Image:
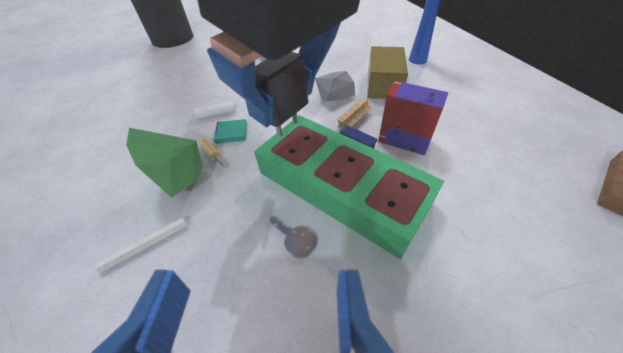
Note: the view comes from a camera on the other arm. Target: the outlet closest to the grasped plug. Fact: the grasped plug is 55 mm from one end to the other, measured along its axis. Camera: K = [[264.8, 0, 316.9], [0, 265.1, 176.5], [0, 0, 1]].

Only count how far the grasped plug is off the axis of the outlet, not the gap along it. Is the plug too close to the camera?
No.
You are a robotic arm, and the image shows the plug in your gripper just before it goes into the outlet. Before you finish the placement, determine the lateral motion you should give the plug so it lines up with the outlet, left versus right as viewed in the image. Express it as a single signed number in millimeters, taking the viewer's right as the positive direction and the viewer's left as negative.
+7.8 mm
